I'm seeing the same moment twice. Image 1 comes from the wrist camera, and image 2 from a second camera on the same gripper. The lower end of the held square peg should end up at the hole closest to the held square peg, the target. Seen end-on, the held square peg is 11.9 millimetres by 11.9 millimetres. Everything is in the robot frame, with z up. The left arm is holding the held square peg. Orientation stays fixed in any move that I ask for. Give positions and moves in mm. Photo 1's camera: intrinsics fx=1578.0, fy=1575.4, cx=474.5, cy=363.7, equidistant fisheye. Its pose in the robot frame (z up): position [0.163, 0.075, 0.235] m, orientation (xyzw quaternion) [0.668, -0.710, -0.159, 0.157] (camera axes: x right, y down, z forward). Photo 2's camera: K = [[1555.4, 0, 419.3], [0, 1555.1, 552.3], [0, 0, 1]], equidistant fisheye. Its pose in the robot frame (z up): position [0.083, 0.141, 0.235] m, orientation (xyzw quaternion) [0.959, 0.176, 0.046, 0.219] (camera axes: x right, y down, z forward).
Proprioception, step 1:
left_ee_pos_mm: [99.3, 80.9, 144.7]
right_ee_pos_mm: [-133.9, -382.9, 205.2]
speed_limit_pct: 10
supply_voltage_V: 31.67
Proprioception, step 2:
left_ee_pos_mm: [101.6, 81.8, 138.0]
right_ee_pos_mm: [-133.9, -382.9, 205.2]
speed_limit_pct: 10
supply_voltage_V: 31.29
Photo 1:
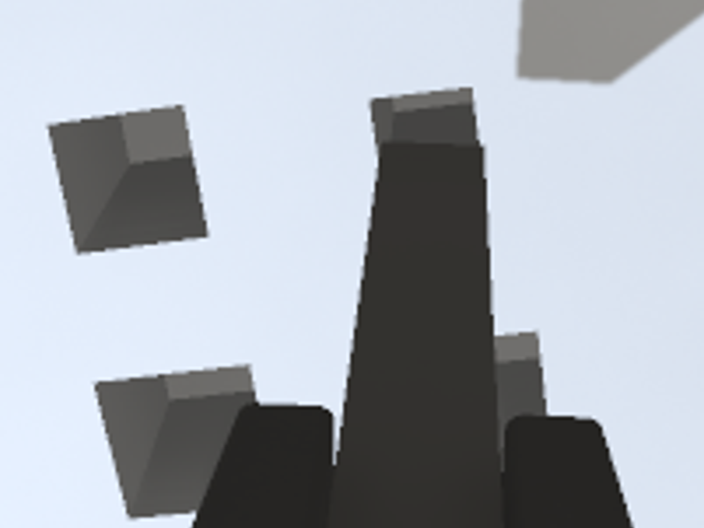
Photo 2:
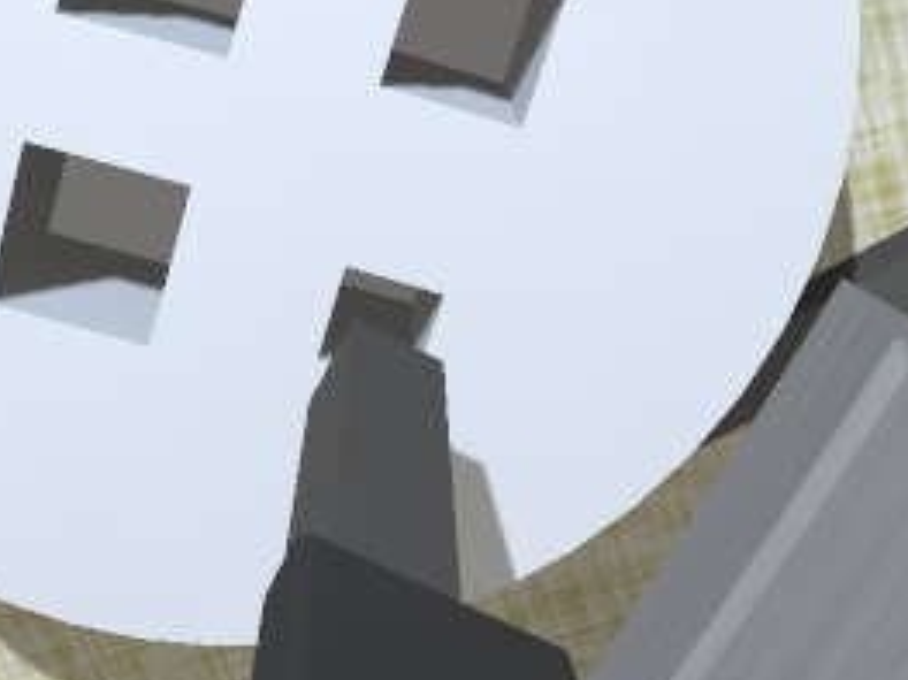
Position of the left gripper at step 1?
[99.3, 80.9, 144.7]
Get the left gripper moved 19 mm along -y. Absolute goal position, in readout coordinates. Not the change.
[101.6, 62.8, 138.0]
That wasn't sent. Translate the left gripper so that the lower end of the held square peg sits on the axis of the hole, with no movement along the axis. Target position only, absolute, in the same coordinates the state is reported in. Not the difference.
[101.6, 82.5, 138.0]
